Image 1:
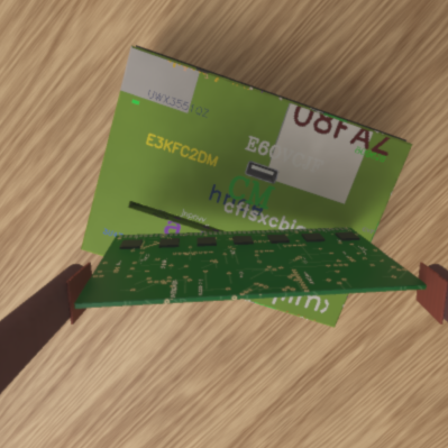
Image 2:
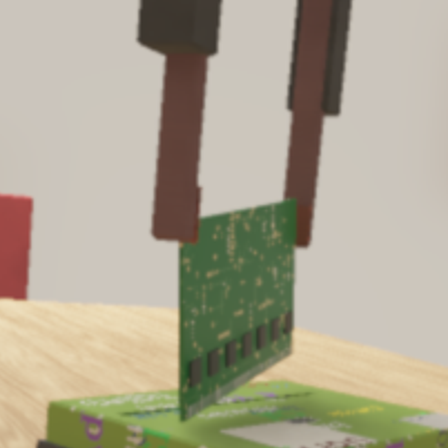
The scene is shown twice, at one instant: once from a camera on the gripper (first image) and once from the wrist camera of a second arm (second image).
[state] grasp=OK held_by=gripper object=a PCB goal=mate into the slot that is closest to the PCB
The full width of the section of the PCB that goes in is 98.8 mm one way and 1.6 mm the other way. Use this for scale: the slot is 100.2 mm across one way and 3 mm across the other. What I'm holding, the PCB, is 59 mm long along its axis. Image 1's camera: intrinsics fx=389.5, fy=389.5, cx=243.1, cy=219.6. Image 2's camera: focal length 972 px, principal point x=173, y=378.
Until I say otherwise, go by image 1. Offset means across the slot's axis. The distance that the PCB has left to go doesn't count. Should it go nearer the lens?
No
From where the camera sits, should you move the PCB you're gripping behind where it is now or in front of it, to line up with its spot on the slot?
Behind
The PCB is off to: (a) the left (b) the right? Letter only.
a
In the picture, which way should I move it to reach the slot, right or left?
right
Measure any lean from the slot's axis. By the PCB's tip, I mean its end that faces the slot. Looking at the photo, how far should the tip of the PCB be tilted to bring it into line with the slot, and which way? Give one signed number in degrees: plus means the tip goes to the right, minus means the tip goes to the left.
7°
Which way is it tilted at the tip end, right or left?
left
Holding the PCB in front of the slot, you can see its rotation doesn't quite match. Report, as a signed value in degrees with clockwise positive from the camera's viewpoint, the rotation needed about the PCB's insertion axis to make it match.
+18 degrees
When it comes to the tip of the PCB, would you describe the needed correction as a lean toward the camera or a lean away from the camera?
Away
